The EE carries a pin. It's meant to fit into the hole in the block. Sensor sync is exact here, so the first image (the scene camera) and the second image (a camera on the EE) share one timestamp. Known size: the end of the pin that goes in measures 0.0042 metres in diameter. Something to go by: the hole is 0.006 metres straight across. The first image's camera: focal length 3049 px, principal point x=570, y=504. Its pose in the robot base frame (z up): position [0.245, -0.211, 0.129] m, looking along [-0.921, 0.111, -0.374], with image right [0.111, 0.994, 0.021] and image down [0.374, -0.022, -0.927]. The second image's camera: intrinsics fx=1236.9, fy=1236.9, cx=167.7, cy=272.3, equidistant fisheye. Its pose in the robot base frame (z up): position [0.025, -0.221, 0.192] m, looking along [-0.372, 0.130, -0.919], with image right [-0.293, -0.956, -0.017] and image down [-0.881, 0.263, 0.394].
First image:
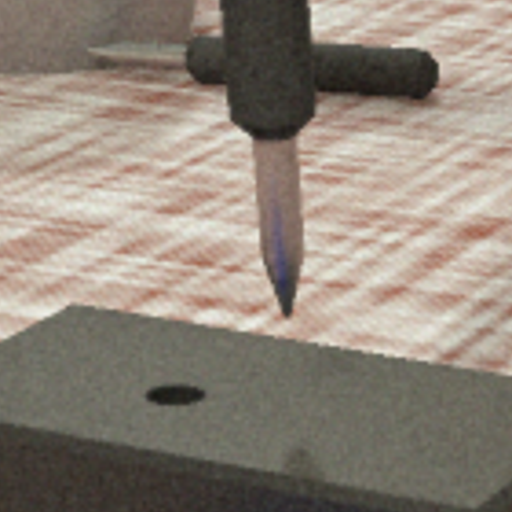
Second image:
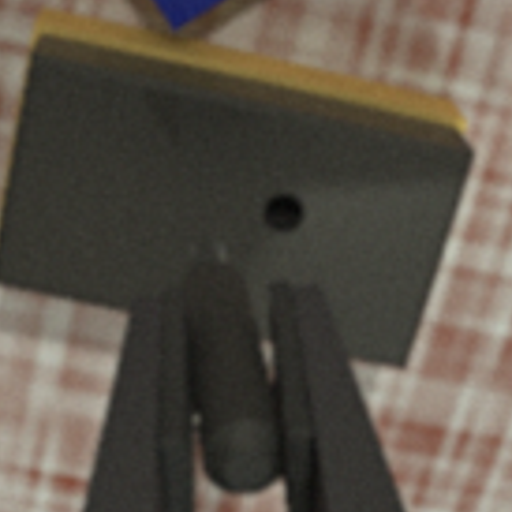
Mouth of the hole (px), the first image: x=175, y=395
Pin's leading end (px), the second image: x=203, y=233
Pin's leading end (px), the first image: x=287, y=318
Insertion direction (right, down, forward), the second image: [0.02, -0.39, 0.92]

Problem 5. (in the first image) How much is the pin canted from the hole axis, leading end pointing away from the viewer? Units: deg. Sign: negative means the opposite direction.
-1
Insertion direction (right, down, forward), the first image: [-0.02, 0.93, 0.37]

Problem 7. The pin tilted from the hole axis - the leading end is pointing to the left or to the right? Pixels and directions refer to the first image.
Right

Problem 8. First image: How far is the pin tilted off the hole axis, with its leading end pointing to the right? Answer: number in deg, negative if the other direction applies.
3
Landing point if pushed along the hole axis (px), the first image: x=288, y=406
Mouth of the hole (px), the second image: x=283, y=213

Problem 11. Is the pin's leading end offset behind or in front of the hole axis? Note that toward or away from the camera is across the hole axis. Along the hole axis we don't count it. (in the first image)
In front

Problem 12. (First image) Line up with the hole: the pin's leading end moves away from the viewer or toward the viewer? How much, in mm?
3.6 mm away
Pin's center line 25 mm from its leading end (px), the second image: x=217, y=309
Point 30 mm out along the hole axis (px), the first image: x=166, y=92
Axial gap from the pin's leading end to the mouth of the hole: 8.9 mm
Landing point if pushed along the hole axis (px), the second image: x=203, y=210
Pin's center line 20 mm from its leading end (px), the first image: x=272, y=113

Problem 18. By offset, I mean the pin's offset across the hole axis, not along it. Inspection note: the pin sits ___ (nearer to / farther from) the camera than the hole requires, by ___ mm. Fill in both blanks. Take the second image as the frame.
Nearer to, 1.8 mm

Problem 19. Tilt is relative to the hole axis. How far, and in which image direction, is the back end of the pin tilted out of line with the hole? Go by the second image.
3° to the right

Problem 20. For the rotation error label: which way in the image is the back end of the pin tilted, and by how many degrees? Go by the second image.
Right, 3°
